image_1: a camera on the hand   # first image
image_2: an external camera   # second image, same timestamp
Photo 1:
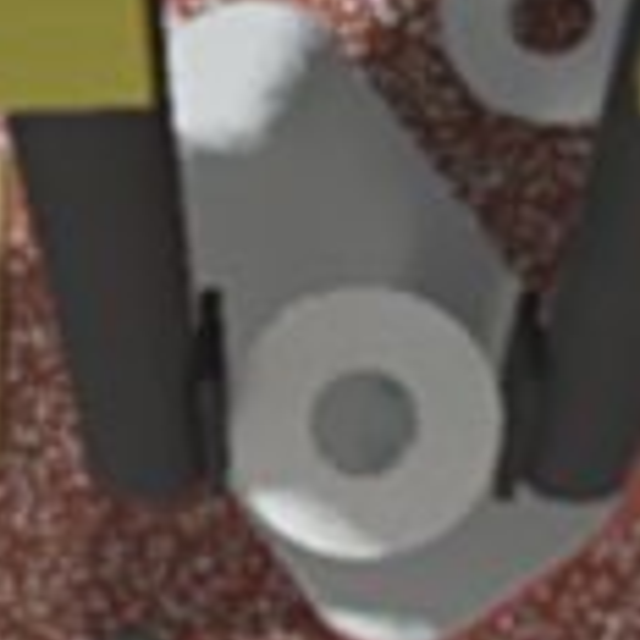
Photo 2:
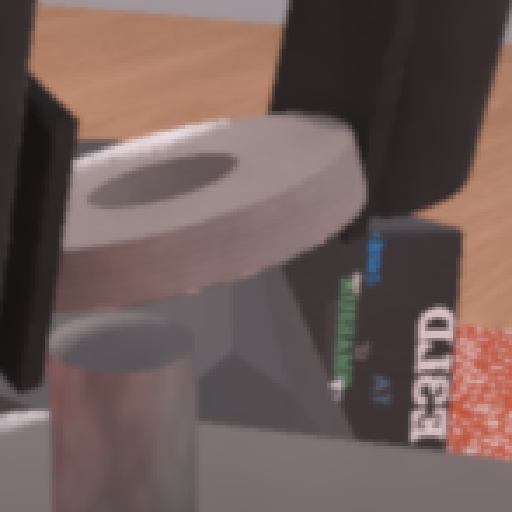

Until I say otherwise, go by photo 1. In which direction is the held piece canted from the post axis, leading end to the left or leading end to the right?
left

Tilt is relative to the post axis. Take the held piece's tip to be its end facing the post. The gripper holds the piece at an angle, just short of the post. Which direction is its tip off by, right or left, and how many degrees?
Left, 7.1 degrees

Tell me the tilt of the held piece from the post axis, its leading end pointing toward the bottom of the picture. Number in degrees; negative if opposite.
-13.3

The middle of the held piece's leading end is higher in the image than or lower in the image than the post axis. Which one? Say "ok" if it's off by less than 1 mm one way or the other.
higher

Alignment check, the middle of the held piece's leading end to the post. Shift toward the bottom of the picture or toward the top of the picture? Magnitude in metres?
down, 0.002 m

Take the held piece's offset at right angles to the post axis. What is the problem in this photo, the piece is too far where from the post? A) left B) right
A

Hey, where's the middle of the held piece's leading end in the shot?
(362, 417)

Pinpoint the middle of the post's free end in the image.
(406, 439)

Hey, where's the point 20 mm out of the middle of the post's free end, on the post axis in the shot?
(393, 420)

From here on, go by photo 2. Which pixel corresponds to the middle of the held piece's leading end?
(178, 242)

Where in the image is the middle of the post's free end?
(121, 342)

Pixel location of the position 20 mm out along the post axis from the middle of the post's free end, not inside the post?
(116, 74)

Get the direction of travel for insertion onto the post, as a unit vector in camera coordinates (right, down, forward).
[0.03, 0.90, 0.44]

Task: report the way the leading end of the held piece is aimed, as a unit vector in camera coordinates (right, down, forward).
[0.26, 0.91, 0.32]

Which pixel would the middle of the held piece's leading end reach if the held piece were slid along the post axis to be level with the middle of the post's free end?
(179, 335)

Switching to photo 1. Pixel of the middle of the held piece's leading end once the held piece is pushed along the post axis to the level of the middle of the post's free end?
(368, 424)
